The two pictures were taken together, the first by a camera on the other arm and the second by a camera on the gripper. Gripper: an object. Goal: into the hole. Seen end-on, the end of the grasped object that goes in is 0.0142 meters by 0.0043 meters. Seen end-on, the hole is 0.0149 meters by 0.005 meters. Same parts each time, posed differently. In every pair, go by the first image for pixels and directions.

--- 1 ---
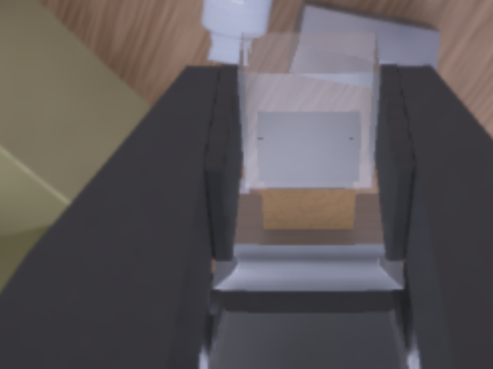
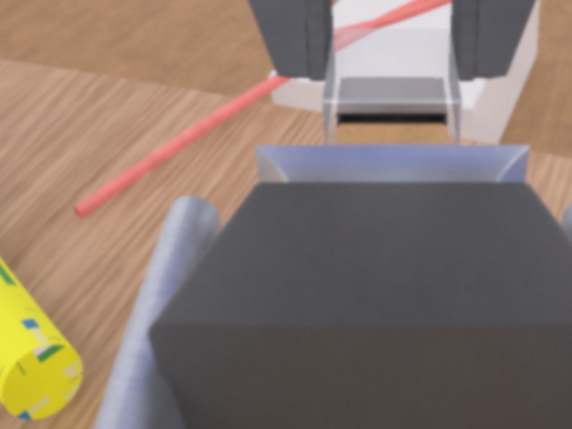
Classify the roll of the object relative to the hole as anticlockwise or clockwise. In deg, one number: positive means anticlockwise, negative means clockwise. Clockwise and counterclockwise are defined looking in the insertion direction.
0.0
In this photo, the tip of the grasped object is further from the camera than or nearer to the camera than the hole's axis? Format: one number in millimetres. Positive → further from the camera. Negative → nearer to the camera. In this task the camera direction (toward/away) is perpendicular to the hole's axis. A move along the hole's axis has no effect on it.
0.0
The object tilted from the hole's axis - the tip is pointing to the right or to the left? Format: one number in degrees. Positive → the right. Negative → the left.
0.0
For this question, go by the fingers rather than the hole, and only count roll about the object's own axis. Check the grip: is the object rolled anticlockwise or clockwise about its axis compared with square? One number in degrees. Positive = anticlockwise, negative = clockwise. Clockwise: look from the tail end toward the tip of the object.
0.0
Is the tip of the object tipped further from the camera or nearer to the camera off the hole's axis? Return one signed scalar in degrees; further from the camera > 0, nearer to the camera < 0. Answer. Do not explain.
0.0

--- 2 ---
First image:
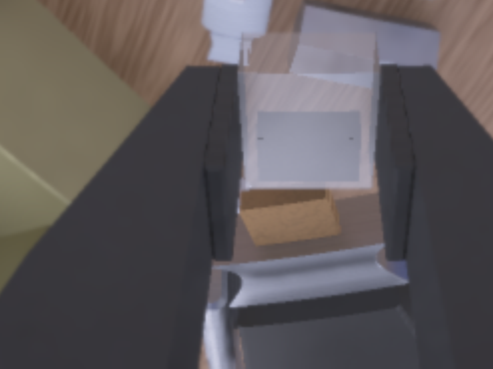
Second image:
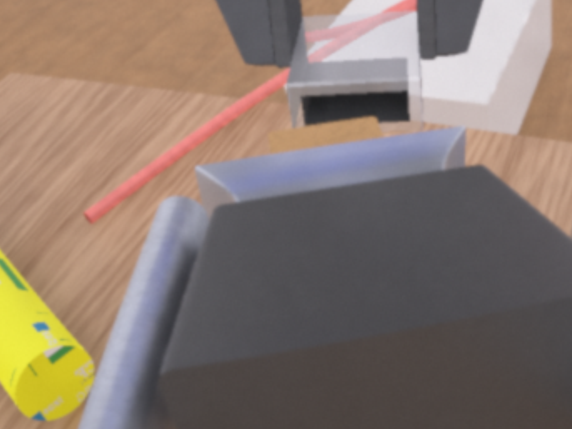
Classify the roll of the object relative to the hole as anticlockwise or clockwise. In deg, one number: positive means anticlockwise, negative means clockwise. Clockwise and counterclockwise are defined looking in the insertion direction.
-1.4
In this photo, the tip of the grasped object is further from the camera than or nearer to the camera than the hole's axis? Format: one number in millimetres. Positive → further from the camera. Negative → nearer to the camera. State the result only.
0.4
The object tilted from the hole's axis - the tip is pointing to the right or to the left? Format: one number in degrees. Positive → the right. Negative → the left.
-12.7
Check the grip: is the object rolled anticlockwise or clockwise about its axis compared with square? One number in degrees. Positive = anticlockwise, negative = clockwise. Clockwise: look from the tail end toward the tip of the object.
1.6
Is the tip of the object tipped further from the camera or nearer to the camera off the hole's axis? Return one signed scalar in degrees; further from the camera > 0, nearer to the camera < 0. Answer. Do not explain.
-1.7

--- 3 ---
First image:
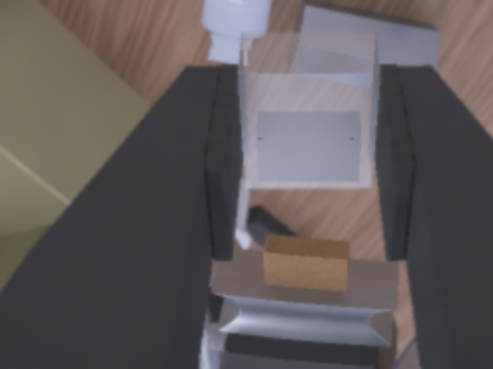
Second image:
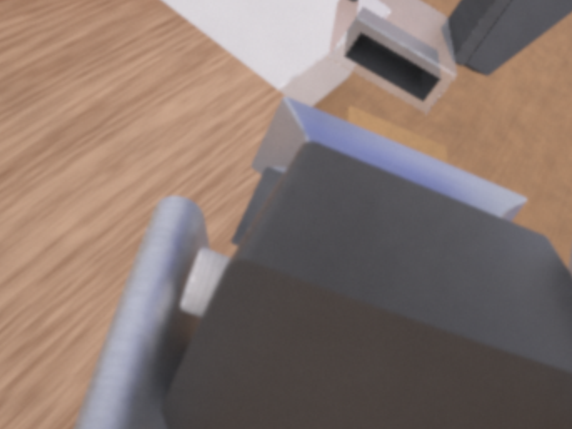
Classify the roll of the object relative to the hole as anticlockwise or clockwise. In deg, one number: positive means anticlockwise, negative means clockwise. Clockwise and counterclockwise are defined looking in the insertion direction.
6.6
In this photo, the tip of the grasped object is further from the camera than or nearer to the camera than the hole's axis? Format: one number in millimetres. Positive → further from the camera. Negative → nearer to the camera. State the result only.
0.1
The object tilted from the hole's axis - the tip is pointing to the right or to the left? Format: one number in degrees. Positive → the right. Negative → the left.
0.0
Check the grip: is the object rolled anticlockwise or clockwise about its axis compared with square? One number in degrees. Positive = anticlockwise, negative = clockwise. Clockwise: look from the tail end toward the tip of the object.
-26.4
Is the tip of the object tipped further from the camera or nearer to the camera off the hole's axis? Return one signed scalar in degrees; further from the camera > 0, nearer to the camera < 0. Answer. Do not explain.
0.0
